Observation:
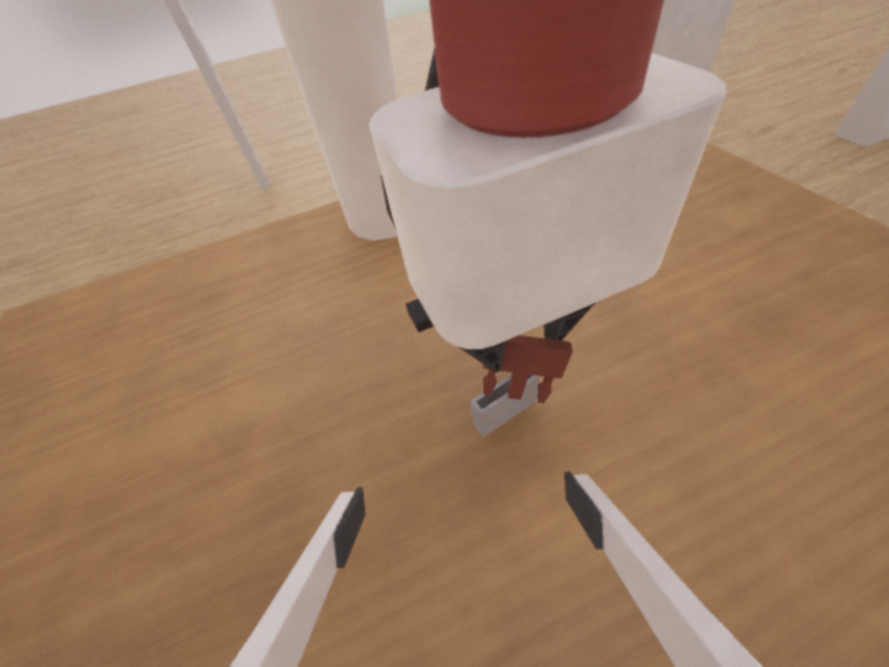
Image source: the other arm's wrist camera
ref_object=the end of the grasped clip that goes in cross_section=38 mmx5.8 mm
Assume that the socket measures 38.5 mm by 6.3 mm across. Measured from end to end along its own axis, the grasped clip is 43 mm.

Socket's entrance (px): (505, 388)
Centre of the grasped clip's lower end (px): (513, 395)
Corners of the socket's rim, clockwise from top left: (475, 401), (526, 368), (533, 375), (481, 409)
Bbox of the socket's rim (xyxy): [475, 368, 533, 409]
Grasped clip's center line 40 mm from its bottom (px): (529, 345)
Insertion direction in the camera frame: [0.12, 0.63, 0.77]
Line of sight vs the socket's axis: 31°
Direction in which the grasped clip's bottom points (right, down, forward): [-0.07, 0.73, 0.68]
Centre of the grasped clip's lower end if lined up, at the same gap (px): (505, 383)
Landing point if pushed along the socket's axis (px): (513, 400)
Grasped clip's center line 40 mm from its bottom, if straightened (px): (515, 353)

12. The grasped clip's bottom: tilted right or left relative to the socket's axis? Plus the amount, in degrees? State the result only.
Left, 10°

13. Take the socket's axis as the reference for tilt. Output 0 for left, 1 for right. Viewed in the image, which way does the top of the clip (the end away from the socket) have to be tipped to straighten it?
0

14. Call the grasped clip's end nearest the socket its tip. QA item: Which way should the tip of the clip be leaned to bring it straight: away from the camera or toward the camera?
The tip should be leaned 9° away from the camera.

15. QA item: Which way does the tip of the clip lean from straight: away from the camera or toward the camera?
The tip leans 9° toward the camera.

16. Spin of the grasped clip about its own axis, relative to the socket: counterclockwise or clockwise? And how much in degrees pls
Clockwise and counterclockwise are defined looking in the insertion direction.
Clockwise, 39°

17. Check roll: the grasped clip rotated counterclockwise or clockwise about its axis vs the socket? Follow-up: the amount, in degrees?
Clockwise, 39°

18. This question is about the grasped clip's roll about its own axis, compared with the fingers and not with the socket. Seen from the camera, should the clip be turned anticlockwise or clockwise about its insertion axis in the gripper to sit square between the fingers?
Anticlockwise

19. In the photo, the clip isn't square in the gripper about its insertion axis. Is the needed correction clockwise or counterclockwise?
Counterclockwise

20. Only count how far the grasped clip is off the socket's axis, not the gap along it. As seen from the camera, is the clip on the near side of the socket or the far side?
near

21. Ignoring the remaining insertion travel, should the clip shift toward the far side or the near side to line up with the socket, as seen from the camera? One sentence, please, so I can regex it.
It should shift toward the far side.
